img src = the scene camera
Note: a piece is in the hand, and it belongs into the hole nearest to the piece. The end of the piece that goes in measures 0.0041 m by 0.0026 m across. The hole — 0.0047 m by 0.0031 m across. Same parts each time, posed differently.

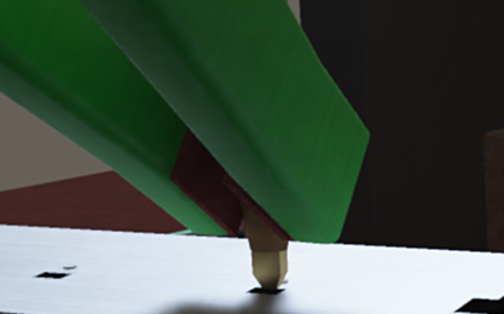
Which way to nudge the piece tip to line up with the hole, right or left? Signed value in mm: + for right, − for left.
-0.7

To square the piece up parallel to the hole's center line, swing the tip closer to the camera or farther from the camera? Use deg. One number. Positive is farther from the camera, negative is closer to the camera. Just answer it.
-1

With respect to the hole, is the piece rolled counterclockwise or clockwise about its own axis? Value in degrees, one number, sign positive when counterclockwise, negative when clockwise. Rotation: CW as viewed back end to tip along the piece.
3
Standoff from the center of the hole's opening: 0.2 mm

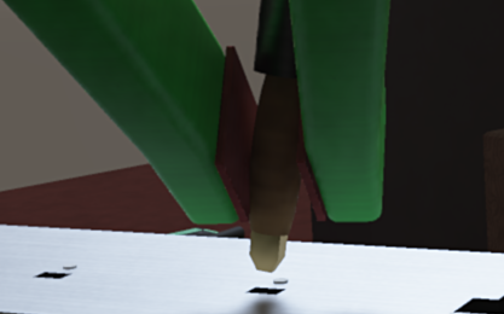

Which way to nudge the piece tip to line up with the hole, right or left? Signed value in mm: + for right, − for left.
-0.1

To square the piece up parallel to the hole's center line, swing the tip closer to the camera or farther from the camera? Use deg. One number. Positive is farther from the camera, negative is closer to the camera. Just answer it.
-1

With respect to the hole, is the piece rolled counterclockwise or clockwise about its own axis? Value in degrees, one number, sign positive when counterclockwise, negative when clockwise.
4
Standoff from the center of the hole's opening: 2.9 mm

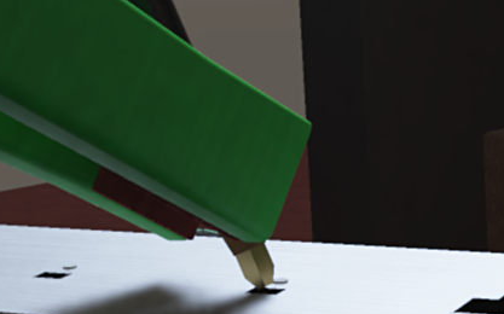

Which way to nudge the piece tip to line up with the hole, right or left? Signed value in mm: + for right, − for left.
-0.1

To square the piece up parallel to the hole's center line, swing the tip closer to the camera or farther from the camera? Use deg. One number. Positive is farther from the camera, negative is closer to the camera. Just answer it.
12

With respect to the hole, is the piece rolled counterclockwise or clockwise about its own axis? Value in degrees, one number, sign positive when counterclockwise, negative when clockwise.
-29
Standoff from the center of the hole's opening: 0.6 mm

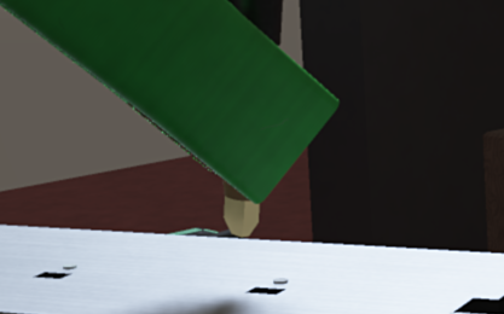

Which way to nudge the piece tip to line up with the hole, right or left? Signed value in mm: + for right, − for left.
2.9

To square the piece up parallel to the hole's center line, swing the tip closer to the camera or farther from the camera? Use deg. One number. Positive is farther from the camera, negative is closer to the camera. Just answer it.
-3

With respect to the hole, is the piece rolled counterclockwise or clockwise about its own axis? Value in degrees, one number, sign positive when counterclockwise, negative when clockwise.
-22
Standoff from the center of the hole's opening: 6.8 mm

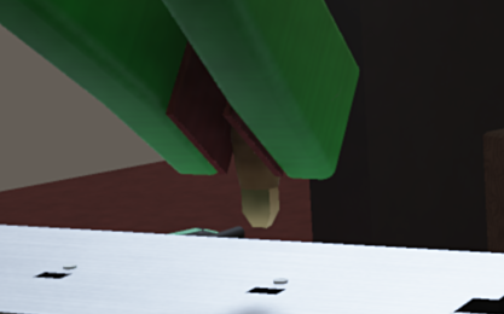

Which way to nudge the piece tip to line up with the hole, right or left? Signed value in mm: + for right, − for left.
0.0

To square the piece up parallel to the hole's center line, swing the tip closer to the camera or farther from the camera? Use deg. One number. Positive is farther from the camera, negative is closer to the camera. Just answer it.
0

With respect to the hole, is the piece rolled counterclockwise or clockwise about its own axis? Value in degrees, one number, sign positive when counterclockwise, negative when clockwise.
0
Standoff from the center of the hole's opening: 8.6 mm

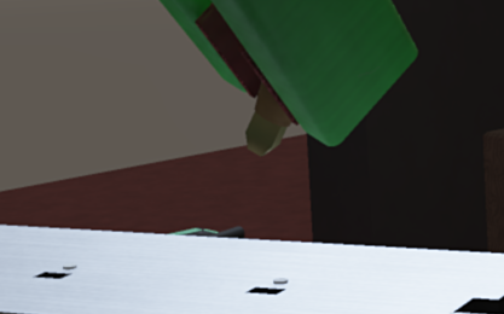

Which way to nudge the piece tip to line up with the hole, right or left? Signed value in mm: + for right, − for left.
0.2

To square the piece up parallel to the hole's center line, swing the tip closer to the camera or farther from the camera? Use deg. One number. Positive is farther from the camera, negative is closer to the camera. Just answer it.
-13

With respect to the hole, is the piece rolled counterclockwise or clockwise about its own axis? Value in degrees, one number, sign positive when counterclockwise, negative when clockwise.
3
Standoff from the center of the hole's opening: 18.5 mm
